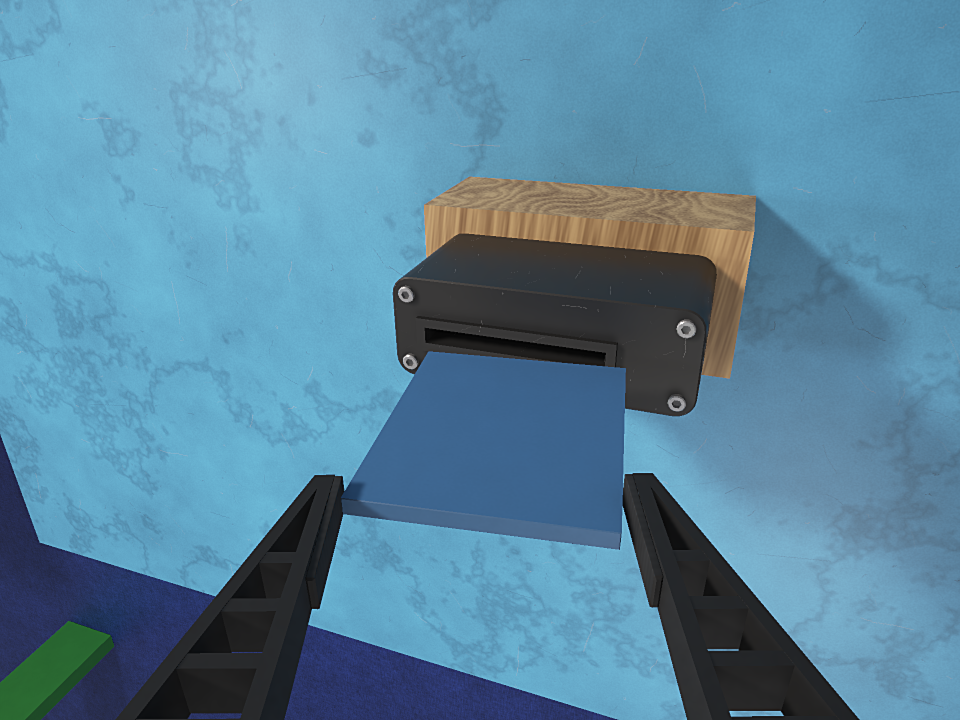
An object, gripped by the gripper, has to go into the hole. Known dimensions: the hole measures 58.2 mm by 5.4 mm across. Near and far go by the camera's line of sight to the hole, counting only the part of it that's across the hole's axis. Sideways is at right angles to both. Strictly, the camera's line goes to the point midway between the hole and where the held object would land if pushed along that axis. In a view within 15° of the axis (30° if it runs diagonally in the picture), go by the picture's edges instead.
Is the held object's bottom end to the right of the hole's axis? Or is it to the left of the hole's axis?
right

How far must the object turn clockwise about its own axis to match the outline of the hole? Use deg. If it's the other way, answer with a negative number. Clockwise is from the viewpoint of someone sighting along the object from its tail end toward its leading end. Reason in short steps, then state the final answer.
Across its leading end, its midline runs from (428, 357) to (625, 374)
Matched to the hole, that would run from (428, 358) to (625, 373)
So it's rolled about 1° clockwise
Final answer: -1

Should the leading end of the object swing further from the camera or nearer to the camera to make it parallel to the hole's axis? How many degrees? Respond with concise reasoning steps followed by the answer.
Leading end at (524, 365)
50 mm back along its center line: (494, 463)
If it were straight, that would be at (463, 461)
The difference has a component of 14.7 px nearer to the camera
At about 3.38 px/mm, that's 14.7 / 3.38 = 4.3 mm
Its tail end leans asin(4.3 / 50) = 5° that way, so its leading end points further from the camera
Final answer: nearer, 5°

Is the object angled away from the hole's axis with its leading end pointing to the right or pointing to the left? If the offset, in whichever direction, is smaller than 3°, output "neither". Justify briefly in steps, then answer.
Leading end at (524, 365)
50 mm back along its center line: (494, 463)
If it were straight, that would be at (463, 461)
The difference has a component of 27.1 px to the right
At about 4.38 px/mm, that's 27.1 / 4.38 = 6.2 mm
Its tail end leans asin(6.2 / 50) = 7° that way, so its leading end points to the left
Final answer: left

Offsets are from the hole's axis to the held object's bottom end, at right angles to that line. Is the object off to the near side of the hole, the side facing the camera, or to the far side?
near

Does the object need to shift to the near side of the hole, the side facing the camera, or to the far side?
far

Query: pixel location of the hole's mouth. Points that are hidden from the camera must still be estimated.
(511, 347)

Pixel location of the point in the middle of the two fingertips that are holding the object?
(483, 488)

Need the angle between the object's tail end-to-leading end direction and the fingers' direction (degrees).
11°

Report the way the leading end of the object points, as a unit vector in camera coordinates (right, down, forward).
[0.19, -0.43, 0.88]

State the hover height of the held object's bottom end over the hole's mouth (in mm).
13.4 mm

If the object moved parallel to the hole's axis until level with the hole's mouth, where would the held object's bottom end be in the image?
(537, 346)
